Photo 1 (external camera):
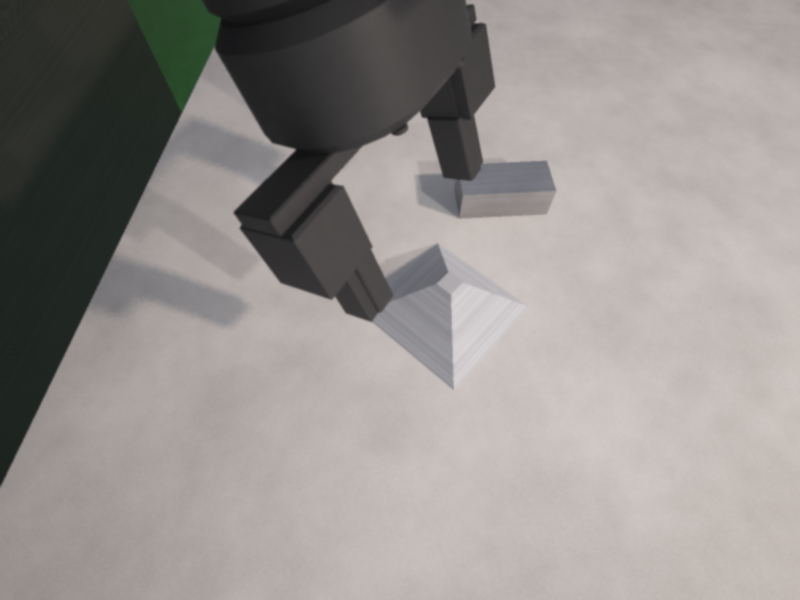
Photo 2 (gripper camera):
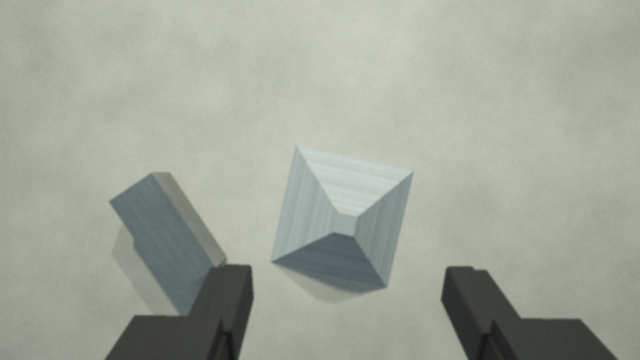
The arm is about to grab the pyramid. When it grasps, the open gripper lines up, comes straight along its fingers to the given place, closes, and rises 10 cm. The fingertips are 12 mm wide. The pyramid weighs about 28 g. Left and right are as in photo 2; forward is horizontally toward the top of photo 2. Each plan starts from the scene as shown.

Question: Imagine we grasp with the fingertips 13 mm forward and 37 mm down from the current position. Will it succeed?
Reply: No

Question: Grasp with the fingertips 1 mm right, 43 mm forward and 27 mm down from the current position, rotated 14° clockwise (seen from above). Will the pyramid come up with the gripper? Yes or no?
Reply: No

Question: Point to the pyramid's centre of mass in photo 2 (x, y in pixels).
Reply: [342, 218]

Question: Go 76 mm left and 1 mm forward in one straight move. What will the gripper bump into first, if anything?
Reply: Nothing
